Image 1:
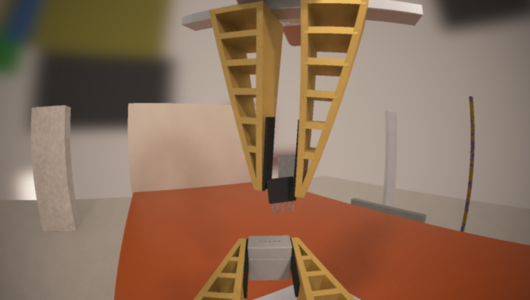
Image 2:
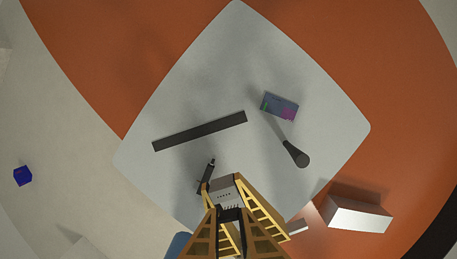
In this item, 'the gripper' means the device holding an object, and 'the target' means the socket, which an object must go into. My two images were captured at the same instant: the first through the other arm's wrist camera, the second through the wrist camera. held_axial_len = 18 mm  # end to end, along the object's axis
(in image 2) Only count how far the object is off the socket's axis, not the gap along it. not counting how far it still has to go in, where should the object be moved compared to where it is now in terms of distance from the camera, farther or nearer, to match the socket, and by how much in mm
farther, 3 mm

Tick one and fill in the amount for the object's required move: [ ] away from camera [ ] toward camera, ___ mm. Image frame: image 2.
Away from camera, 3 mm

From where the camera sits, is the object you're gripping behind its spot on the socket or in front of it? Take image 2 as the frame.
In front

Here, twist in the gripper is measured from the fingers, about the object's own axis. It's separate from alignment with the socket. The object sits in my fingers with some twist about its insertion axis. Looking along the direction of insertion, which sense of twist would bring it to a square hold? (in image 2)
Clockwise

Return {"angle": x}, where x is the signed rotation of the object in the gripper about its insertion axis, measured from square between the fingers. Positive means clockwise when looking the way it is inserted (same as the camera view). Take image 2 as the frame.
{"angle": -22}

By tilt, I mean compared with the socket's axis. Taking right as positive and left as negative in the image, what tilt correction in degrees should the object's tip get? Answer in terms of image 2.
-7°

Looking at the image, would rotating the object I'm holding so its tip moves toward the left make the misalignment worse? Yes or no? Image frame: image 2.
No

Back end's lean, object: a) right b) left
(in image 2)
b

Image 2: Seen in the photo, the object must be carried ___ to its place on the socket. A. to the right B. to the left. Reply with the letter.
B
